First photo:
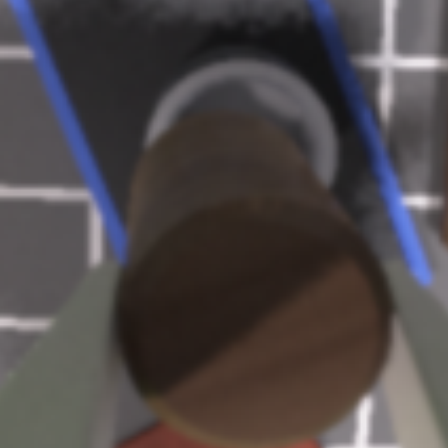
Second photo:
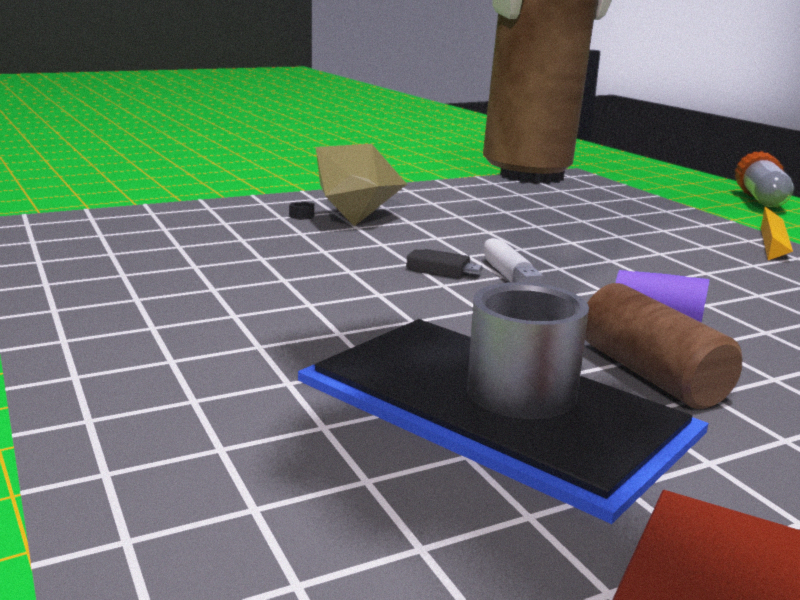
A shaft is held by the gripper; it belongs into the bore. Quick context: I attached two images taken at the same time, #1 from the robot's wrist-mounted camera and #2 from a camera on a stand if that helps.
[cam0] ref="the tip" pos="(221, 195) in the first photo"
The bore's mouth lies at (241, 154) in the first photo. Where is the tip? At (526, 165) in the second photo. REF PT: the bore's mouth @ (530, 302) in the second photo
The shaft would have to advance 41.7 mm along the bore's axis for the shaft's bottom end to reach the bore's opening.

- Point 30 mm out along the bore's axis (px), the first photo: (248, 192)
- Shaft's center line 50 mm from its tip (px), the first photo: (254, 316)
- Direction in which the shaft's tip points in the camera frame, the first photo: [-0.05, -0.11, 0.99]
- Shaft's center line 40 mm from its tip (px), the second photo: (545, 16)
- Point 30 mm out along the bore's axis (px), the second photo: (540, 205)
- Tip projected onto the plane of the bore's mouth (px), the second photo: (514, 301)
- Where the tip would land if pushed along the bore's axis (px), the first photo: (217, 142)
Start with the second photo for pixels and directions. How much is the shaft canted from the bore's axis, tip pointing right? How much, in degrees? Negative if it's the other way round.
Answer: -2
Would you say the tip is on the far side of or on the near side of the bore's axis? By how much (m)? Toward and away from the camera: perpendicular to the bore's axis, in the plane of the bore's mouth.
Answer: Near side, 0.001 m
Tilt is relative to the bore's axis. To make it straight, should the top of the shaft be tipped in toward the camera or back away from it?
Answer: It should be tipped 2 degrees in toward the camera.
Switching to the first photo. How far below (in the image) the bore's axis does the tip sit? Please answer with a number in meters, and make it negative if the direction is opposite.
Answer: -0.002
